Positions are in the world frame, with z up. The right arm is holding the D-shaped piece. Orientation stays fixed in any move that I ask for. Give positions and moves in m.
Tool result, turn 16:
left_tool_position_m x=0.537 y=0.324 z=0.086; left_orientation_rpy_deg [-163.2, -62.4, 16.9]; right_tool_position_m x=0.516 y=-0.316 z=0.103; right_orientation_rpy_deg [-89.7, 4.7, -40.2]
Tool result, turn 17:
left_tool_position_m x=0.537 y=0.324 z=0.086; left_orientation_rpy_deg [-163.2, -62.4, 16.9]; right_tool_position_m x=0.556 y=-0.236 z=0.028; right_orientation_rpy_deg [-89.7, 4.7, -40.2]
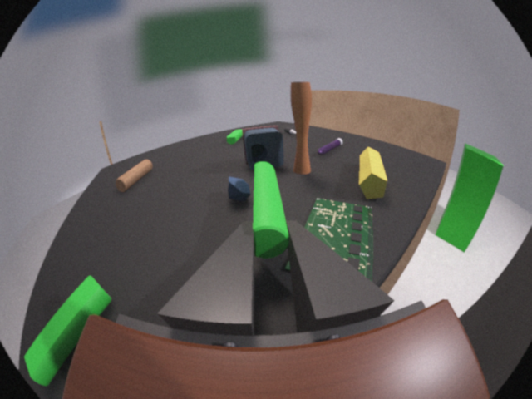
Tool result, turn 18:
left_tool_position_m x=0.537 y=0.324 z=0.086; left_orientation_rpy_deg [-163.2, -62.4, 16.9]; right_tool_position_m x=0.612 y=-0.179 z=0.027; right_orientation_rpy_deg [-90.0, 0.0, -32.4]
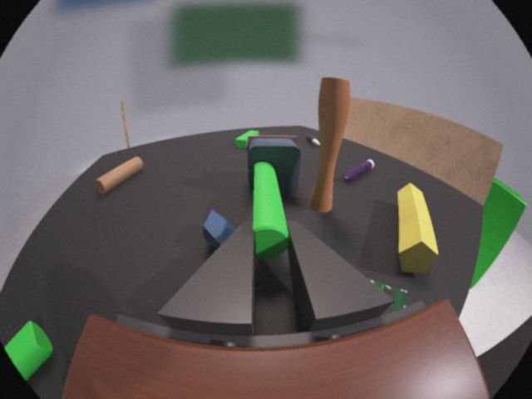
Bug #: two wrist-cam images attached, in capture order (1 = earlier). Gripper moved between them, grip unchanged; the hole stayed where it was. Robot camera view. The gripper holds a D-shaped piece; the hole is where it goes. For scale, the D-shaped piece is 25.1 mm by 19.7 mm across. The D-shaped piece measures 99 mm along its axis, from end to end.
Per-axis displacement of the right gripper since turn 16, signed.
x=0.096 y=0.137 z=-0.076

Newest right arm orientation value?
[-90.0, 0.0, -32.4]
